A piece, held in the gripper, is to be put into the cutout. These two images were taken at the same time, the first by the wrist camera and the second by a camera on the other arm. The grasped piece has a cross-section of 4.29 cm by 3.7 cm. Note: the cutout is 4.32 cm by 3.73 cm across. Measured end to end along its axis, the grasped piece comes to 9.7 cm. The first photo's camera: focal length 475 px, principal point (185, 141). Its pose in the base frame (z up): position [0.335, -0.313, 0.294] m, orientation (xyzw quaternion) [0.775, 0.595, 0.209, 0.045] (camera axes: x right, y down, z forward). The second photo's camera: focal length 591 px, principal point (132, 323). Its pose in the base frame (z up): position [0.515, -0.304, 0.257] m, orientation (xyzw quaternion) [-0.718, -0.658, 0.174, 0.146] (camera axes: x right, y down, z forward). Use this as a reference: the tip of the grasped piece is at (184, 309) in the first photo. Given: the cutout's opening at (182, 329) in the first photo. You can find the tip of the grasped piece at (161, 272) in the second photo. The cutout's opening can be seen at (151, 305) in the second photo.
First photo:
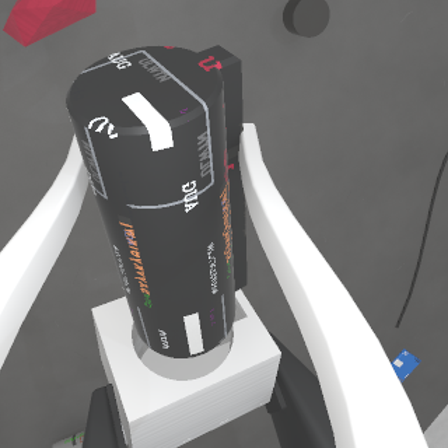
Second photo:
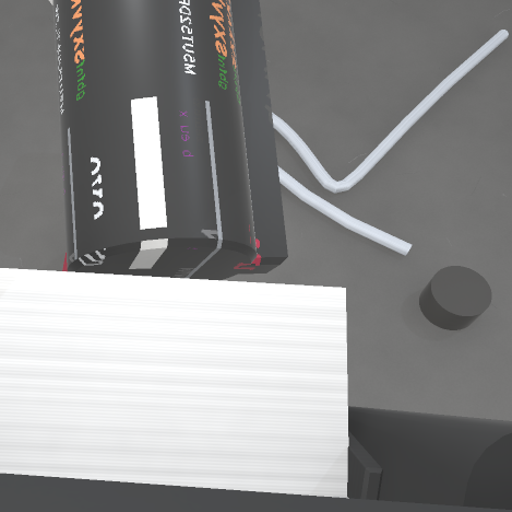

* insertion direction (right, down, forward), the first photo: [0.00, 0.81, 0.59]
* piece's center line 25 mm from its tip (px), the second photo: (152, 152)
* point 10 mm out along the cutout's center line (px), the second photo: (153, 254)
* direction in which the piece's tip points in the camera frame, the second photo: [0.07, 0.99, -0.15]
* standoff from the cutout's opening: 7.3 mm
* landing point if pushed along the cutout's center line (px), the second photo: (160, 308)
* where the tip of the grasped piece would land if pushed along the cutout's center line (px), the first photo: (184, 321)
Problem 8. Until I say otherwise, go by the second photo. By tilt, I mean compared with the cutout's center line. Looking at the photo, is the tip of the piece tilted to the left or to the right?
To the right.
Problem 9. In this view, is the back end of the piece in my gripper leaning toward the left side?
Yes
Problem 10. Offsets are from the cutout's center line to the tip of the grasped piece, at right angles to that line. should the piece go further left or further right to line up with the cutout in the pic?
further left
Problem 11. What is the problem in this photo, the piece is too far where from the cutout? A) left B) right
B
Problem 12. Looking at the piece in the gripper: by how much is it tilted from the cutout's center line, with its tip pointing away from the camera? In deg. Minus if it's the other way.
1
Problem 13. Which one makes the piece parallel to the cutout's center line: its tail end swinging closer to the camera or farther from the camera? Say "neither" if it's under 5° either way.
neither
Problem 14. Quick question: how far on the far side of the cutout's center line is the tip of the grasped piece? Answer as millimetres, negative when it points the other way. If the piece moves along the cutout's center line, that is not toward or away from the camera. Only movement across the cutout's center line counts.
3.0
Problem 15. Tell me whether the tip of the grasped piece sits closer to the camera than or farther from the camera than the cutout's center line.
farther
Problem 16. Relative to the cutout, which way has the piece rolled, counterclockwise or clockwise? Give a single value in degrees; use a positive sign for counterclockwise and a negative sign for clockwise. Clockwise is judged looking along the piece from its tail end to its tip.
6
